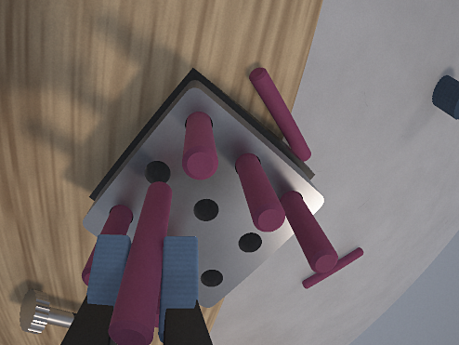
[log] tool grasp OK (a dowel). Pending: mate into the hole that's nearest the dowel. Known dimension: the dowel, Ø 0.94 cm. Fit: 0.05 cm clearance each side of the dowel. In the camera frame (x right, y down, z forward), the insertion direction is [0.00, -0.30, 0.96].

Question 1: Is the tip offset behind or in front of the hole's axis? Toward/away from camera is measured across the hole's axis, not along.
Behind

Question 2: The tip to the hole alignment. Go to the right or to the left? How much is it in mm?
Left, 2.8 mm

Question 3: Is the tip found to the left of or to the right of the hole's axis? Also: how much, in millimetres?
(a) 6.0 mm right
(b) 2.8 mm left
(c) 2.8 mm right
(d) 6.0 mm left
c

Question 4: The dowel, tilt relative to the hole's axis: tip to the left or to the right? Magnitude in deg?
Left, 1 degree

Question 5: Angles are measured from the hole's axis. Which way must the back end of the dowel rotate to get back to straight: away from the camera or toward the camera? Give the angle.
Toward the camera, 2°

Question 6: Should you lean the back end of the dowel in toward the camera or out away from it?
toward
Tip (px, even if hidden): [160, 191]
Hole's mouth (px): [157, 173]
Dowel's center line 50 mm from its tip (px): [142, 277]
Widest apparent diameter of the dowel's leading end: 18 px
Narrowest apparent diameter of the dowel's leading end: 16 px
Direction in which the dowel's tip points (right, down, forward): [0.00, -0.32, 0.95]
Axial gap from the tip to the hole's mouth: 9.0 mm
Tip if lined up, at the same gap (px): [154, 181]
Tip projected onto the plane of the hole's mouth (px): [162, 182]
